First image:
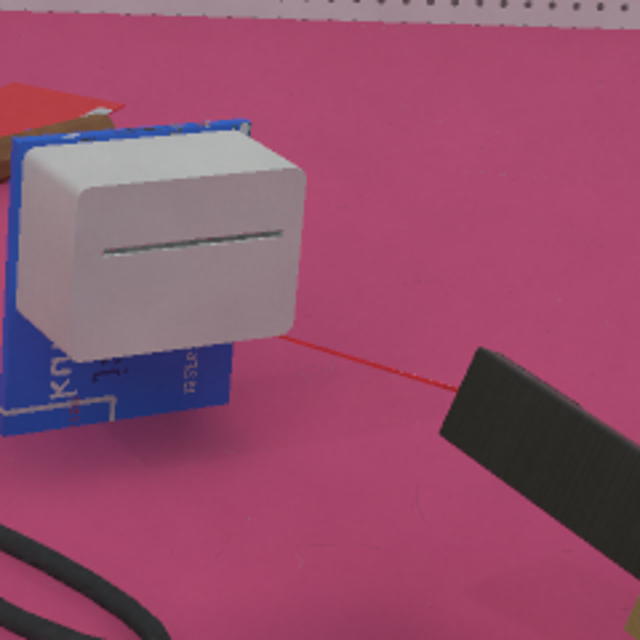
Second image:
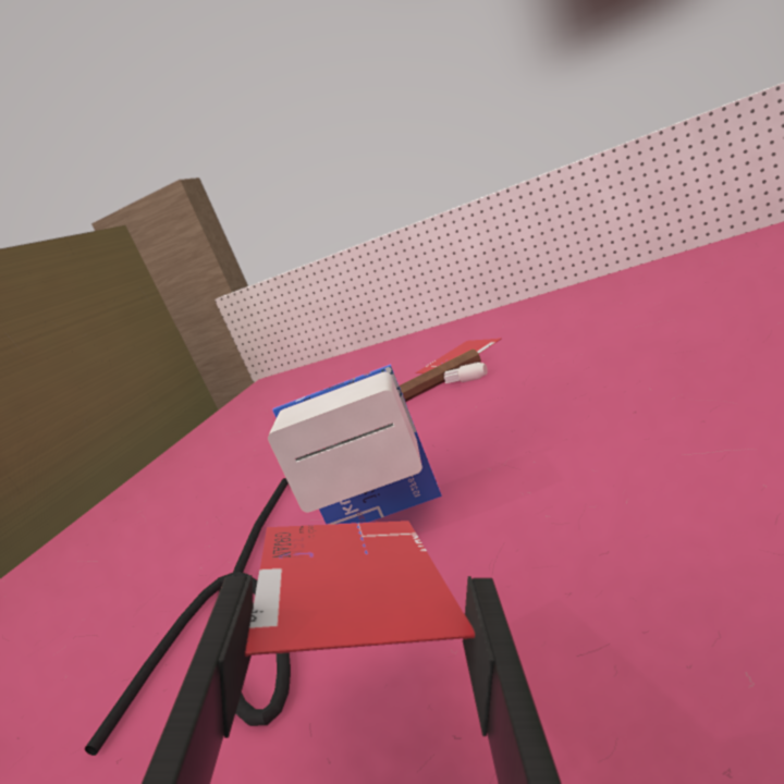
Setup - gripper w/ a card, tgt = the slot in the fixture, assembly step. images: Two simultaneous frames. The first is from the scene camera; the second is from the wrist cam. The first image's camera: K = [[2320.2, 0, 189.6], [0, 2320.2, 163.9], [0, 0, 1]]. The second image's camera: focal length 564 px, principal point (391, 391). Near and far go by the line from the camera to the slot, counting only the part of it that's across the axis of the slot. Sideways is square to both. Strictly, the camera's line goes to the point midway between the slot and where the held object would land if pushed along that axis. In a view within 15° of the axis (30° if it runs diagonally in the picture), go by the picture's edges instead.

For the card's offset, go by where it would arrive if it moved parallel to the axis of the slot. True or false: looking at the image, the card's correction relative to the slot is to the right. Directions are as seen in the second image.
False

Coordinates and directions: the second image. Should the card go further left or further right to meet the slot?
left

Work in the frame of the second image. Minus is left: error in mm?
2.0 mm

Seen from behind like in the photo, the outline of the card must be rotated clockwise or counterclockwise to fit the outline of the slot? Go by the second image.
counterclockwise

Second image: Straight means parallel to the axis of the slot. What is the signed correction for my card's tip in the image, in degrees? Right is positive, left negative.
6°

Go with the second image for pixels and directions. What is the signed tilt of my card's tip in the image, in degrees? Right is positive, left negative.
-6°

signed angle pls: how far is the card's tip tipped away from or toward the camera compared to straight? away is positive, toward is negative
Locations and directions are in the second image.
+12°

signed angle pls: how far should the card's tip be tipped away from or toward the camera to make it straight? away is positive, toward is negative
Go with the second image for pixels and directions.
-12°

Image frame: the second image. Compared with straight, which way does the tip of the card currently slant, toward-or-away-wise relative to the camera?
Away from the camera
